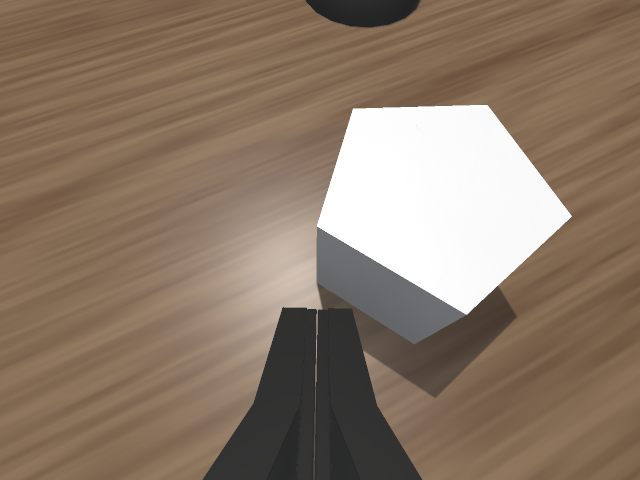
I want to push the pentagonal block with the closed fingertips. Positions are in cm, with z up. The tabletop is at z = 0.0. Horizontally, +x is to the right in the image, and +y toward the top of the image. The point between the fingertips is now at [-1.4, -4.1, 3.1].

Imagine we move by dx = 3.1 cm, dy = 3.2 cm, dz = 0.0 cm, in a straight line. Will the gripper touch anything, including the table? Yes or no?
Yes

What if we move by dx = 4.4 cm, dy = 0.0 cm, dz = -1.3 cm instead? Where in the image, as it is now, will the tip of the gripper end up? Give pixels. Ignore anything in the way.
[486, 353]

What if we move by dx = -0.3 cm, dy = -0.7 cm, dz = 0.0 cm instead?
[301, 381]

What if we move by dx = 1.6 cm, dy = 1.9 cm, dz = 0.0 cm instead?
[380, 269]

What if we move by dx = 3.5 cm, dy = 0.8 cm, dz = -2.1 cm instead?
[437, 326]

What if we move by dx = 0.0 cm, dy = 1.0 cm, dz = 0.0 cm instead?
[316, 301]
